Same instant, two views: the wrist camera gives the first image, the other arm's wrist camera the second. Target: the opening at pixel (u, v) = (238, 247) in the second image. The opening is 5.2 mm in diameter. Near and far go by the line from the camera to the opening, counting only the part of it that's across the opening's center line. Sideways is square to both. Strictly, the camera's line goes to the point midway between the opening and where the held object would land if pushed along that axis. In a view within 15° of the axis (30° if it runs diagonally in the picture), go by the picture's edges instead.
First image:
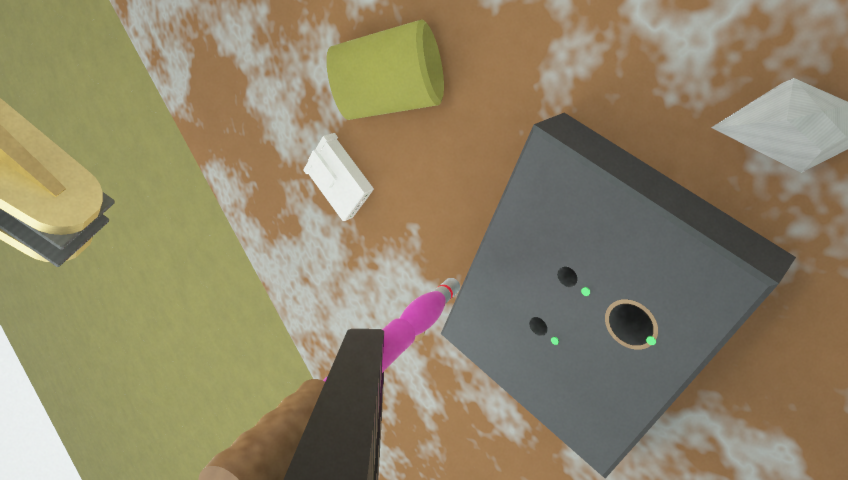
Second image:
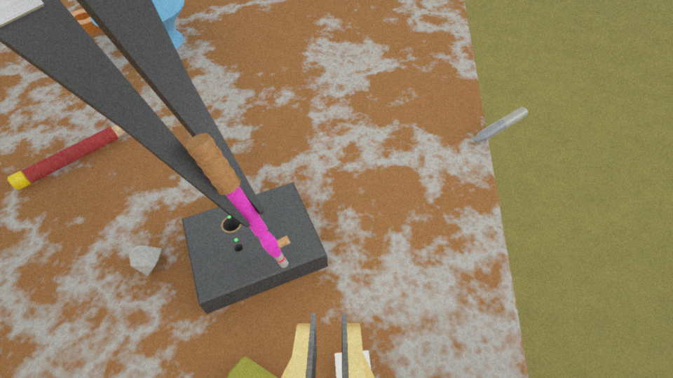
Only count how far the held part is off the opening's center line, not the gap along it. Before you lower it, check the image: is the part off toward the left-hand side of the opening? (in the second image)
No

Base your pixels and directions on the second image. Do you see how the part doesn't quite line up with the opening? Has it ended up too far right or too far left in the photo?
It's ended up too far right.

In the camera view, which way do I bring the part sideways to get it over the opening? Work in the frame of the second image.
To the left

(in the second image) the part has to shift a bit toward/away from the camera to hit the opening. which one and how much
away, 24.4 mm

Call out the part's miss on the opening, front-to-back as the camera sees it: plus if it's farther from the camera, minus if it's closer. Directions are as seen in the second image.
-24.4 mm

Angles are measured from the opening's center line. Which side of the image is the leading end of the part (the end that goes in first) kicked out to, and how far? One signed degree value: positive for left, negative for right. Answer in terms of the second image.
-11.4°

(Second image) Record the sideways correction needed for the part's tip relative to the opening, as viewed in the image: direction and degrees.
Left, 11.4°

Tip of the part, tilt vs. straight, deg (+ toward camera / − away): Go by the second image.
12.2°

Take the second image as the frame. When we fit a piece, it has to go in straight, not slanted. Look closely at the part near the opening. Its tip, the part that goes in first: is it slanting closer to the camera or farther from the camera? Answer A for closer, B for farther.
A

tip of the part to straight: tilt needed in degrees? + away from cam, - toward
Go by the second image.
+12.2°
